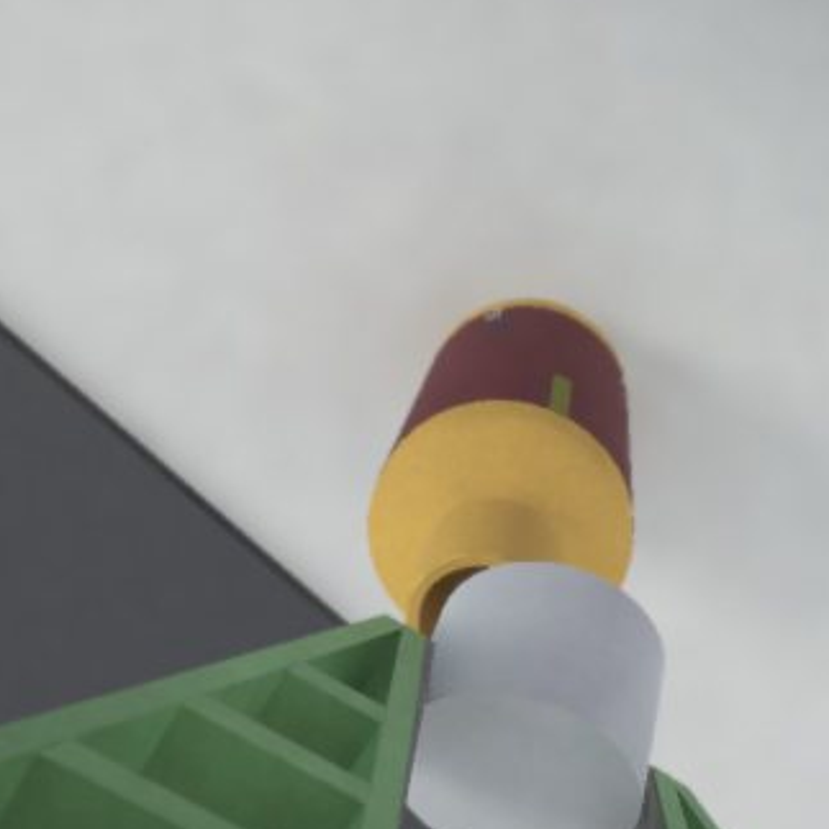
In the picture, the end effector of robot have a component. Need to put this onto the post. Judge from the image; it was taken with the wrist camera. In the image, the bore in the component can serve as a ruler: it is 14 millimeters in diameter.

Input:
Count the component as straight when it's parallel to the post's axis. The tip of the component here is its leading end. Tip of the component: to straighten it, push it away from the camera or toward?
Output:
Away
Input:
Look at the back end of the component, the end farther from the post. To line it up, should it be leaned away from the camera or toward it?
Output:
Toward it
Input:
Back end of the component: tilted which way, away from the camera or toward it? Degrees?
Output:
Away from the camera, 15°
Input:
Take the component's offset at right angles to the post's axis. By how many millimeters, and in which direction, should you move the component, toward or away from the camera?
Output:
1.2 mm away from the camera
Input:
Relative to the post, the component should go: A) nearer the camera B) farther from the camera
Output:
B
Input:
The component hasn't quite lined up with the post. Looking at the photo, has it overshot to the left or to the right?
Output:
It has overshot to the right.
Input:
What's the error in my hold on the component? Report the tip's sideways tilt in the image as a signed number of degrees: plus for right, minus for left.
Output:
7°
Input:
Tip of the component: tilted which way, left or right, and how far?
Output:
7° to the right
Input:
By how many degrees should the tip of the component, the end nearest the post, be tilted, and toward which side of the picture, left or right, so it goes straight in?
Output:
7° to the left
